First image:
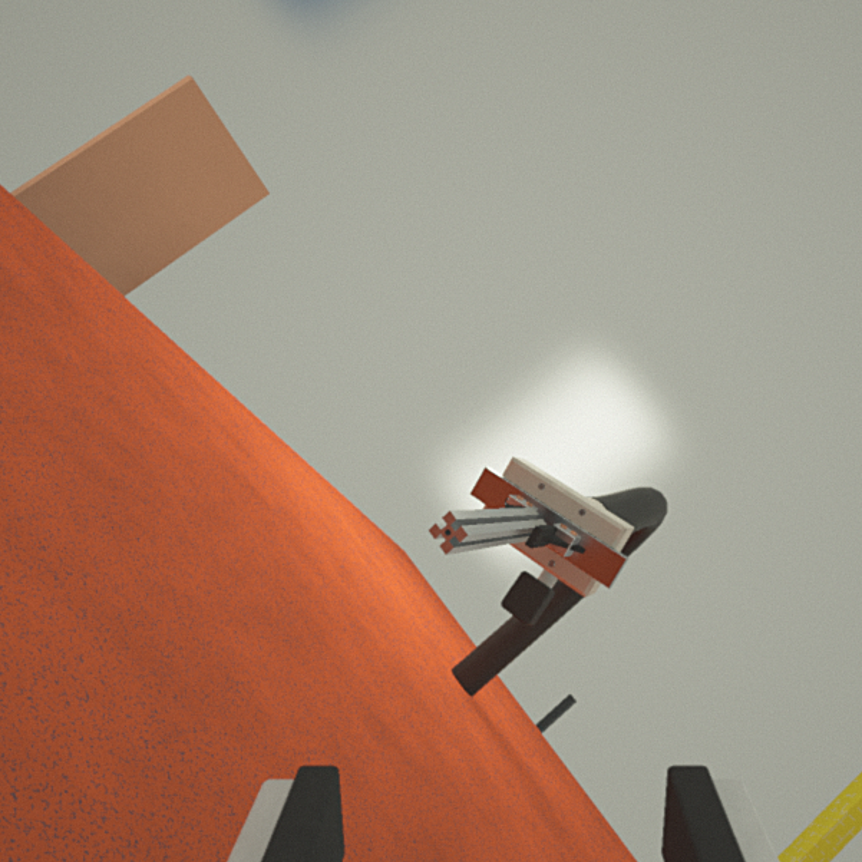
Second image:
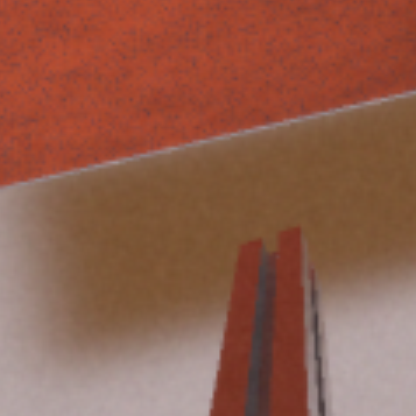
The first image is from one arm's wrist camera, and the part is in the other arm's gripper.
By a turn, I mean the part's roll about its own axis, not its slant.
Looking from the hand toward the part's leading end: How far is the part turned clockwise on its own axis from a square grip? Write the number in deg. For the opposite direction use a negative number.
-18.8
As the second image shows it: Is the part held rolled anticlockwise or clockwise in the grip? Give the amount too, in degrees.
18.8 degrees anticlockwise
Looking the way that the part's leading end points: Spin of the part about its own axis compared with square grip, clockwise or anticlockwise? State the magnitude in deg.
18.8 degrees anticlockwise
